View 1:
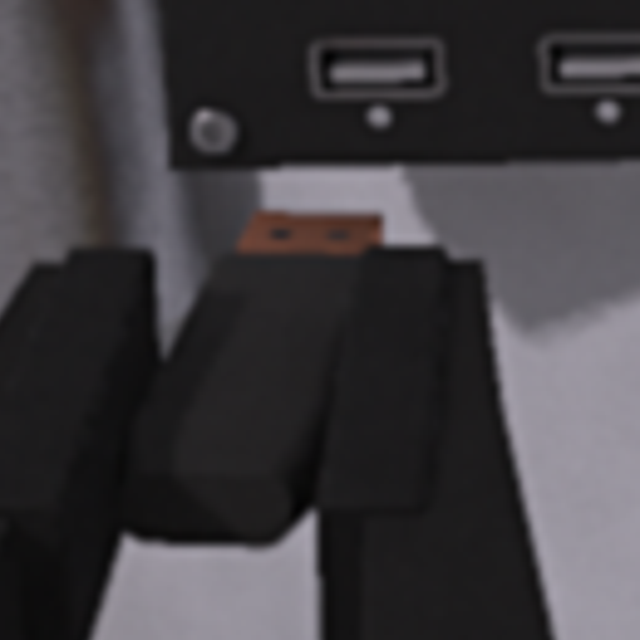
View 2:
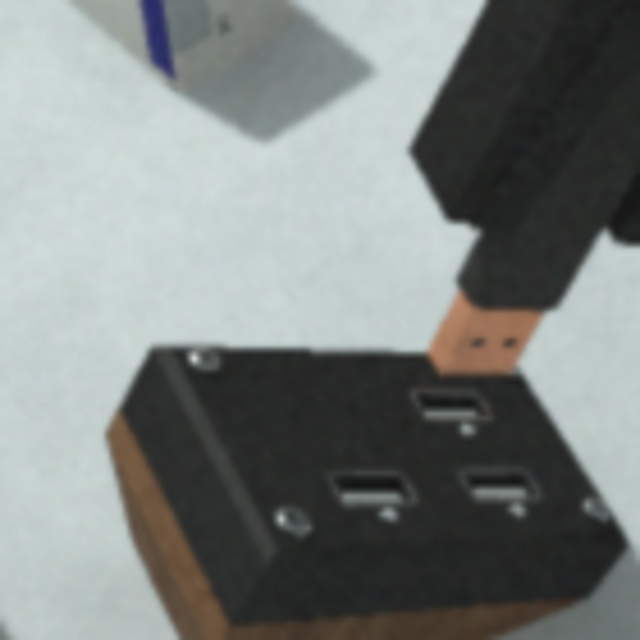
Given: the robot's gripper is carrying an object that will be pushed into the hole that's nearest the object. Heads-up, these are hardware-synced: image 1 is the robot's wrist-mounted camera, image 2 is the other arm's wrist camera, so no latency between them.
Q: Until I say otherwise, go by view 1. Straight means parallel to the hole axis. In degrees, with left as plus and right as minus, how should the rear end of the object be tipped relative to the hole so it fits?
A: -4°
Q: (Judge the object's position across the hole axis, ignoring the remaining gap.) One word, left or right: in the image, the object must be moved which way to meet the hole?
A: right
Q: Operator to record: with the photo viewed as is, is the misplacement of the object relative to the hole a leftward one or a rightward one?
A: Leftward
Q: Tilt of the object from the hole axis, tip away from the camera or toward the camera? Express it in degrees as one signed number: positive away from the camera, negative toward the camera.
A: 1
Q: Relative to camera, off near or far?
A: Far
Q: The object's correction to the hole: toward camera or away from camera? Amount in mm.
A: Toward camera, 6 mm.
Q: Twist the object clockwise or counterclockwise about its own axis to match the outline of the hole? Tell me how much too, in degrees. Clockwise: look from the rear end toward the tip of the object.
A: Counterclockwise, 1 degree
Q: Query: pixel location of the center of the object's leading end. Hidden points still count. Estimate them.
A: x=319, y=233
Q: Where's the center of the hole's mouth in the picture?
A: x=377, y=68
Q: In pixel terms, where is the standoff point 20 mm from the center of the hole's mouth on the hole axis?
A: x=361, y=139
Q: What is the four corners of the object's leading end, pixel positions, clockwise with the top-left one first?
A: x=254, y=209, x=383, y=212, x=384, y=258, x=256, y=255
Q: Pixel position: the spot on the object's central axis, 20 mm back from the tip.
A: x=281, y=327
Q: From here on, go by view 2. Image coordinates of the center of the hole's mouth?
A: x=372, y=488
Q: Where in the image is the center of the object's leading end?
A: x=469, y=362
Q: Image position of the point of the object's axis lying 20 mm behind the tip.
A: x=532, y=247
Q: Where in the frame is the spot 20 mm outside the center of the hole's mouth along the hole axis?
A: x=435, y=391
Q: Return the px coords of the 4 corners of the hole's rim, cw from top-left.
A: x=330, y=476, x=399, y=475, x=414, y=500, x=344, y=502
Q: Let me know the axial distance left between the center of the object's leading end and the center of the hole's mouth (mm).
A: 31 mm
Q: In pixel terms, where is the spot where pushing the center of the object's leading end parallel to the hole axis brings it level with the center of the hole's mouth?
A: x=370, y=515
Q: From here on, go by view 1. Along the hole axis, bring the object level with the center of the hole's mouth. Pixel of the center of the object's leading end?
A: x=349, y=114
